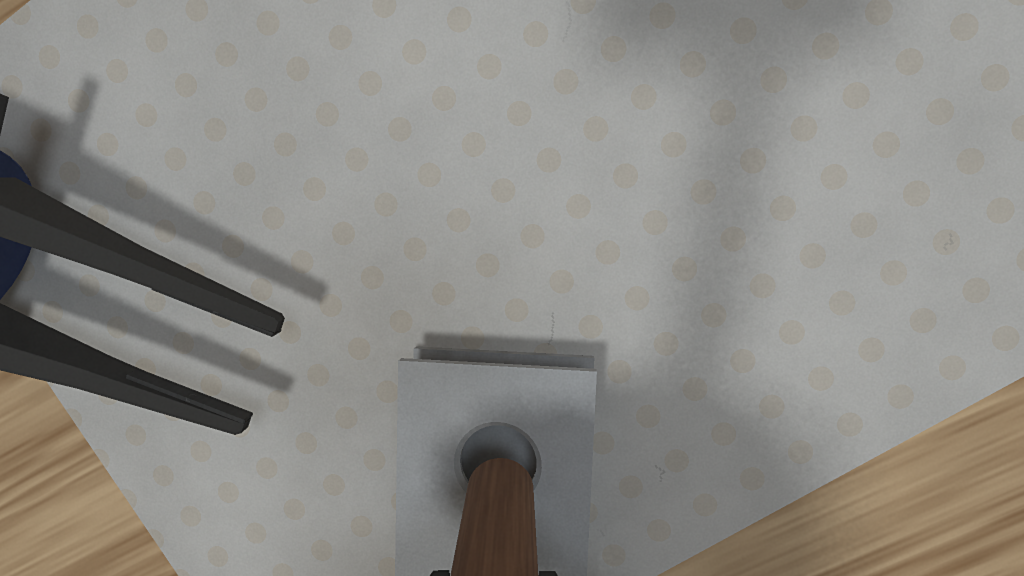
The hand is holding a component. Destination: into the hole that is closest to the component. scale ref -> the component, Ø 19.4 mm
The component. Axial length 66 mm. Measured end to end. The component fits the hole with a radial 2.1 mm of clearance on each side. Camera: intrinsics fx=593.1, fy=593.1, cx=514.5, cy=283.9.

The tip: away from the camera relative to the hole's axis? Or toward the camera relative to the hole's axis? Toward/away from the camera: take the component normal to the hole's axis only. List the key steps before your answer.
Tip at (500, 489), hole at (497, 464)
Gap along the axis ≈ 7.2 mm
Pushed straight in, it lands at (503, 479)
Its miss has a component of 12.3 px away from the camera
Scale that way ≈ 3.14 px/mm
Offset = 12.3 / 3.14 = 3.9 mm
=> Away
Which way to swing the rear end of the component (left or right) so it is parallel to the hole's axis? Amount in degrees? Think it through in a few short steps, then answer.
Tip at (500, 489)
30 mm back along its center line: (496, 545)
If it were straight, that would be at (486, 544)
The difference has a component of 10.5 px right
At about 4.14 px/mm, that's 10.5 / 4.14 = 2.5 mm
Its rear end leans asin(2.5 / 30) = 5° that way, so its tip points left
=> Left, 5 degrees
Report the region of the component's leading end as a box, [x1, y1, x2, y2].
[467, 458, 533, 521]
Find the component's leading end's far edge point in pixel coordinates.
(492, 520)
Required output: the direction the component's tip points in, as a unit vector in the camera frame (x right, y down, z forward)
[0.01, -0.10, 0.99]
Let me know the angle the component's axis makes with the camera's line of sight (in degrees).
25 degrees
